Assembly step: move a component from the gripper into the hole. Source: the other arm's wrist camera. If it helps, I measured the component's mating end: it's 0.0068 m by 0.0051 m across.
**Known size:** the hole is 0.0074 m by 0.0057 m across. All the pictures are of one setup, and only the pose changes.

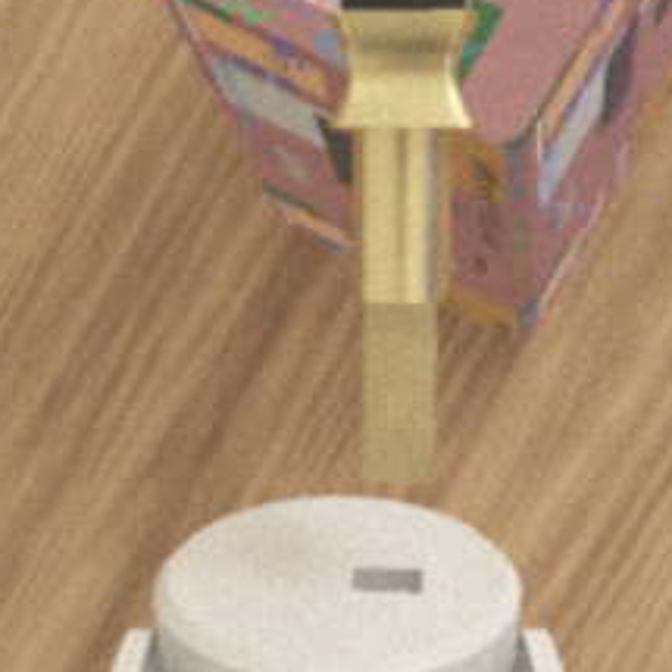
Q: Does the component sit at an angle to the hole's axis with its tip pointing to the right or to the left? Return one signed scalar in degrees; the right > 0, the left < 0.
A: 0.5
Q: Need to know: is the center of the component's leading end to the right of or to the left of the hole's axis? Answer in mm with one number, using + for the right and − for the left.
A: 1.1
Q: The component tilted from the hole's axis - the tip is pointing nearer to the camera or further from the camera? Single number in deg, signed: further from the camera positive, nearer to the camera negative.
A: -11.1
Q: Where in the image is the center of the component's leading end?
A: [399, 476]
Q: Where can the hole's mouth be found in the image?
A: [386, 577]

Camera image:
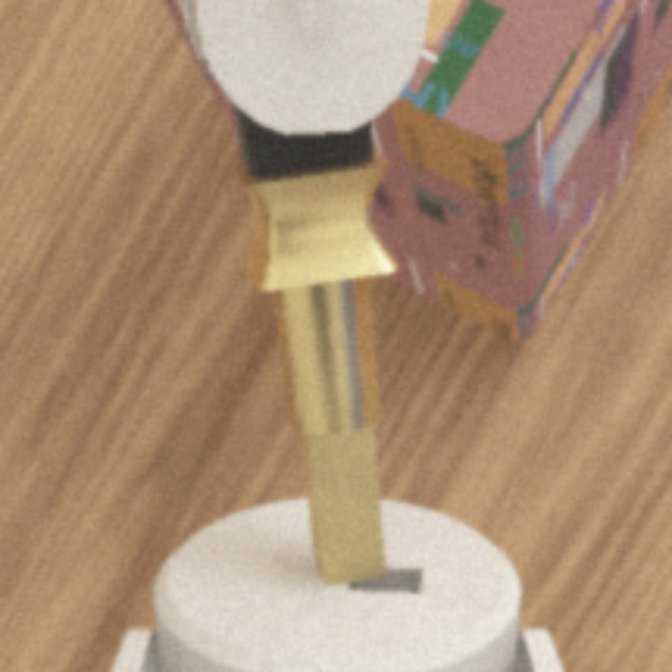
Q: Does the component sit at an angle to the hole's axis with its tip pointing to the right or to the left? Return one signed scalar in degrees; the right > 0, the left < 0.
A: 5.4
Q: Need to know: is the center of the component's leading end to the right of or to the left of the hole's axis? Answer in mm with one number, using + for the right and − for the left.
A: -3.8
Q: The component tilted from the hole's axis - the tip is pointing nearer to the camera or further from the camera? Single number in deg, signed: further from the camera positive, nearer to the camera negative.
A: -0.3
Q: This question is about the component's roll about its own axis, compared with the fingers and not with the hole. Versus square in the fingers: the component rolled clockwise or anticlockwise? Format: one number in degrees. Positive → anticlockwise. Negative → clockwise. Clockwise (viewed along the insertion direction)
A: 0.1
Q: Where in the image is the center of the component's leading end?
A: [351, 571]
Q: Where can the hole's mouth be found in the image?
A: [386, 577]

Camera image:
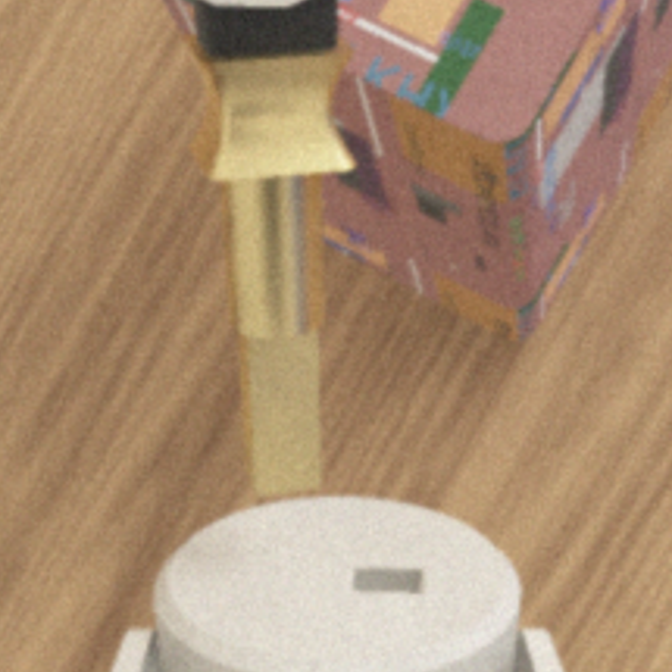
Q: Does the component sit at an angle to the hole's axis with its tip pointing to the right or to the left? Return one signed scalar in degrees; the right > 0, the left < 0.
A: 0.3
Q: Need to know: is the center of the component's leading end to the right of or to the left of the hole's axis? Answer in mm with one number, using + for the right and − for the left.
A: -10.9
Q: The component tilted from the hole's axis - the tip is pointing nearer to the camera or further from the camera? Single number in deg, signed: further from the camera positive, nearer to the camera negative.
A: 4.2
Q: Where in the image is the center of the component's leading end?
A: [283, 481]
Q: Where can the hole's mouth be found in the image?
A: [386, 577]

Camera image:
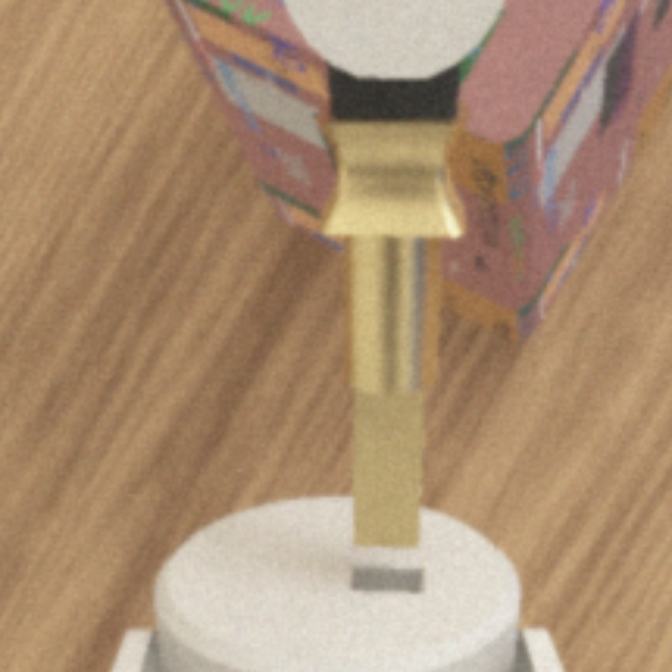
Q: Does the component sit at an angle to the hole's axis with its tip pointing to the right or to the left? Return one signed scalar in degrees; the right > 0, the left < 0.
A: 0.0
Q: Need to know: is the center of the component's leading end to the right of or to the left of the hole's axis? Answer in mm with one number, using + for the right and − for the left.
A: 0.0
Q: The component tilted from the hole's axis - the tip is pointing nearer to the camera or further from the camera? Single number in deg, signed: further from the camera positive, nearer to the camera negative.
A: 0.0
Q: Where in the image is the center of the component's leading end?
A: [387, 537]
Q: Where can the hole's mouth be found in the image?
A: [386, 577]

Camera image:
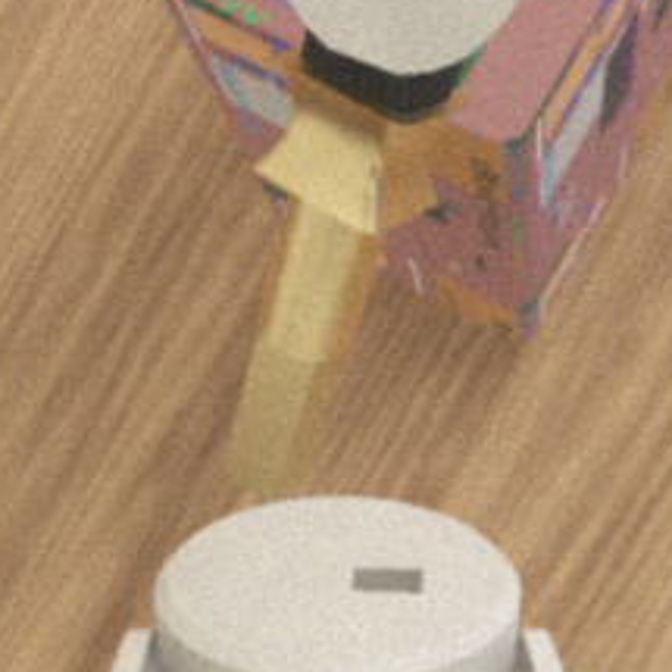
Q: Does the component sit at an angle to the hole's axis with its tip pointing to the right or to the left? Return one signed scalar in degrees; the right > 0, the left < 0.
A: -14.8
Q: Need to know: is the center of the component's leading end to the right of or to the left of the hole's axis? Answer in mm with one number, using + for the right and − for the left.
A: -12.9
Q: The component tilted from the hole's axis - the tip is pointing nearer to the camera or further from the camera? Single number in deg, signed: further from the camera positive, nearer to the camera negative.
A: 13.1
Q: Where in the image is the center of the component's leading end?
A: [263, 478]
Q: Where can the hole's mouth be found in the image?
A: [386, 577]

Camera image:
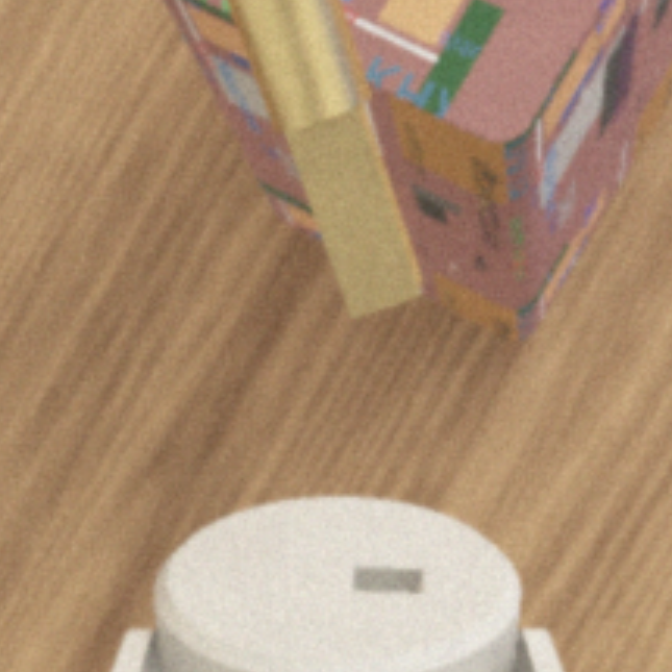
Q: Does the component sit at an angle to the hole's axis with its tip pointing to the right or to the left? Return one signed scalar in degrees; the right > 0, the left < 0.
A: 19.7
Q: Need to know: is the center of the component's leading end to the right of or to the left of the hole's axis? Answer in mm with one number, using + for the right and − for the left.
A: -0.3
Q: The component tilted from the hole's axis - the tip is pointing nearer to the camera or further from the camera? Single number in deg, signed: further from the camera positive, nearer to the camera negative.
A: -1.5
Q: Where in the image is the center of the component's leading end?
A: [387, 300]
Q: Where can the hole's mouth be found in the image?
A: [386, 577]

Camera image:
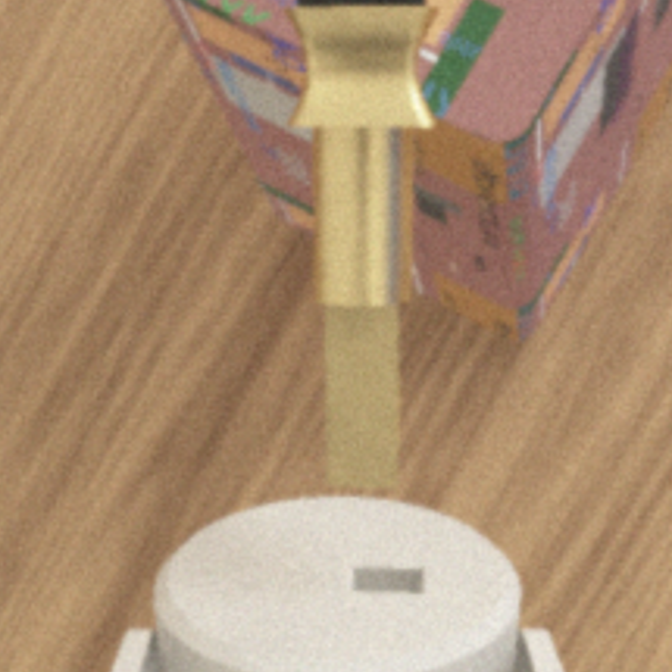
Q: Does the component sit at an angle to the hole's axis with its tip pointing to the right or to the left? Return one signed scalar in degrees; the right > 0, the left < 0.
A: 0.4
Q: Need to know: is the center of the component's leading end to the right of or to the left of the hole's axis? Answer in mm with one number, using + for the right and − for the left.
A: -2.6
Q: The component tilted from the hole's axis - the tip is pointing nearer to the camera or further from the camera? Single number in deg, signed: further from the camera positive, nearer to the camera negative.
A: -9.2
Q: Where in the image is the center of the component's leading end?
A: [362, 480]
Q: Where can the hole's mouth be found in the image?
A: [386, 577]

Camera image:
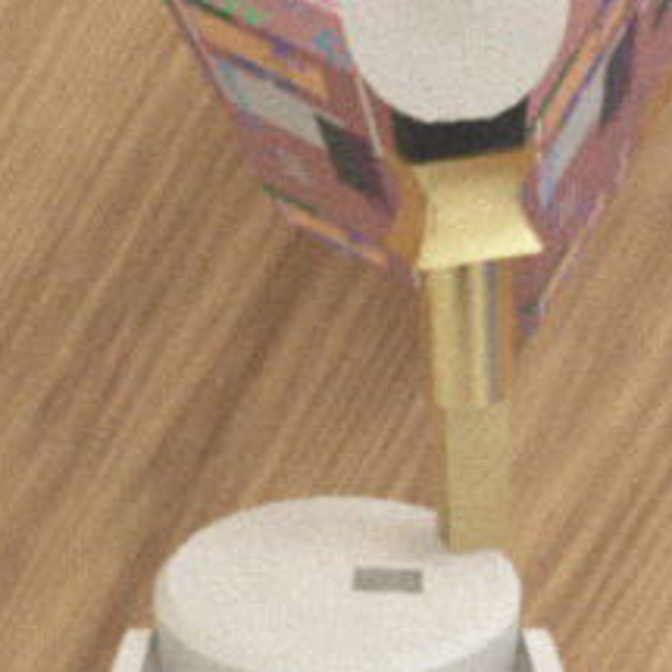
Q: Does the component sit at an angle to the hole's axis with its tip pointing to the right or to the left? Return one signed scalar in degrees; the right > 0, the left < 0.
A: 4.5
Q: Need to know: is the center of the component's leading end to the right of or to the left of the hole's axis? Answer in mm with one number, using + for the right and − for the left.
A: 9.3
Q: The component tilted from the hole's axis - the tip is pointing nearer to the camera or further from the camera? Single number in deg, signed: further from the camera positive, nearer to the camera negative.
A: 1.3
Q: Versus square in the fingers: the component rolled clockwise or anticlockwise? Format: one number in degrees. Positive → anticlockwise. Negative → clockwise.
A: 18.3
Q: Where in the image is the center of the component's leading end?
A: [473, 540]
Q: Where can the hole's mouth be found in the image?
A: [386, 577]
